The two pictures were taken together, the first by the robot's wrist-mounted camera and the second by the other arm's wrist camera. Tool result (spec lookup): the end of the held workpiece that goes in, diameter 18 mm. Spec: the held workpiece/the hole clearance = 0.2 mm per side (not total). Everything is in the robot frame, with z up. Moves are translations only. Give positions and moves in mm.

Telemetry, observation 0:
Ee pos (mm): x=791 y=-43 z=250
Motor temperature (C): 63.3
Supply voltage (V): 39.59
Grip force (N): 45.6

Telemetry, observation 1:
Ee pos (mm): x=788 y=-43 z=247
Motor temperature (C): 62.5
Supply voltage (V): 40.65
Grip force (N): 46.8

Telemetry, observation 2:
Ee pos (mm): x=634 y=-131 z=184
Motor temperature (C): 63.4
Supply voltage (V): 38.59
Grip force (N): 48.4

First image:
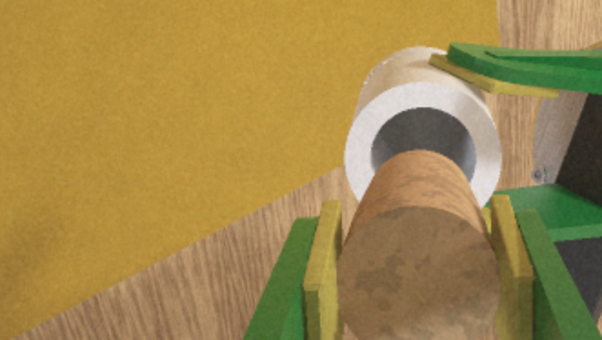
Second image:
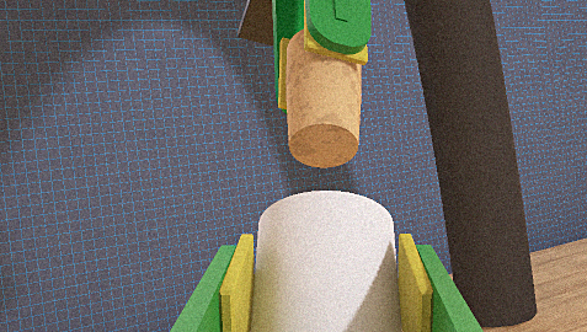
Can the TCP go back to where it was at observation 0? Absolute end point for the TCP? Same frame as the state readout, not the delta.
x=791 y=-43 z=250
